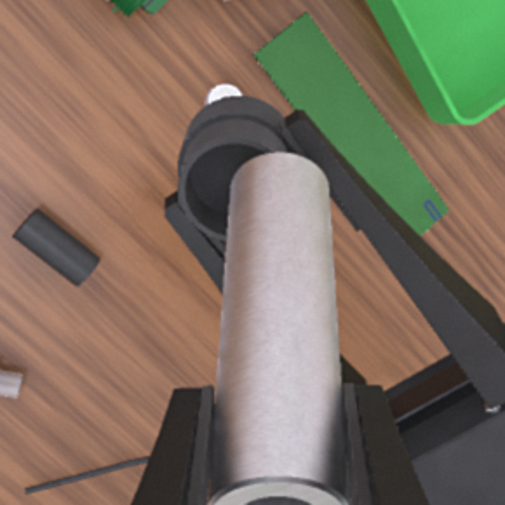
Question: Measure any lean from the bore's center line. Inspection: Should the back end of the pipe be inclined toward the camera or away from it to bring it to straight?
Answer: The back end should be inclined 19° toward the camera.
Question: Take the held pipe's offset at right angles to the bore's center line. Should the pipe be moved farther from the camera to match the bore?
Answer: Yes
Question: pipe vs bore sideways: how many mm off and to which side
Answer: 10 mm, right
